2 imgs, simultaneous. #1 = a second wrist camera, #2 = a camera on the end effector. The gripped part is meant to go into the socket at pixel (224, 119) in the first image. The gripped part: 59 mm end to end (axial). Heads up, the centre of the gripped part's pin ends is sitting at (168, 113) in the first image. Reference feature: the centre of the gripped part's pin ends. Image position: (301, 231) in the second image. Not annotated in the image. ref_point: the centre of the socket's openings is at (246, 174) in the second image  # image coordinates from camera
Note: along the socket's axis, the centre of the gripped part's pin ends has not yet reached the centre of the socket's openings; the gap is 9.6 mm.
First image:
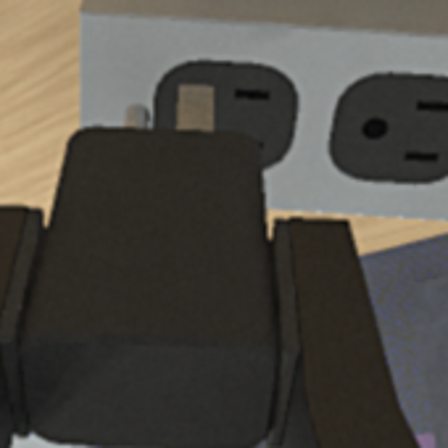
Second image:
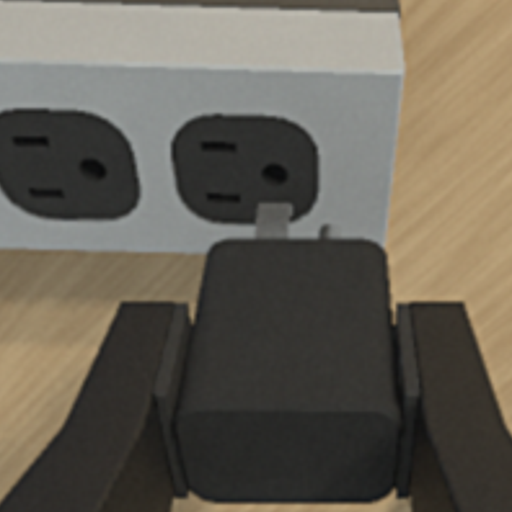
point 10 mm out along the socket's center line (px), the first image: (225, 147)
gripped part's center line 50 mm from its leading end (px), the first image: (152, 338)
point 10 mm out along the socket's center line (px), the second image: (242, 204)
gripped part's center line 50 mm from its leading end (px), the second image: (291, 414)
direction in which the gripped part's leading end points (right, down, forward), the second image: [0.00, -0.69, 0.73]
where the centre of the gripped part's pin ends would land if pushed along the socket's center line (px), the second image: (302, 202)
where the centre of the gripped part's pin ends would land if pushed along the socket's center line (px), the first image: (170, 87)

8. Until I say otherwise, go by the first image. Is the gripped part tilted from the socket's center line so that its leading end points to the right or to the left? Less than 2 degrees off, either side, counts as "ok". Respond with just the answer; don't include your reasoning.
ok

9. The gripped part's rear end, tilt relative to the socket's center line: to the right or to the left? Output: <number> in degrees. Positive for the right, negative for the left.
0

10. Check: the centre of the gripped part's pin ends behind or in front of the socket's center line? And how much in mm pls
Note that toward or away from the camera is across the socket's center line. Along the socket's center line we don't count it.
in front, 7.6 mm

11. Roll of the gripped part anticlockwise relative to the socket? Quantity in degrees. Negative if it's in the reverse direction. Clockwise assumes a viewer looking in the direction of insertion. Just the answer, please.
2

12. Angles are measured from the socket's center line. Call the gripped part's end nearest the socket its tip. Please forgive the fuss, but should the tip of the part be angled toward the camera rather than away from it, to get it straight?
No

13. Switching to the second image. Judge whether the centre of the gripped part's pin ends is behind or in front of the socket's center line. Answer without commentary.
behind
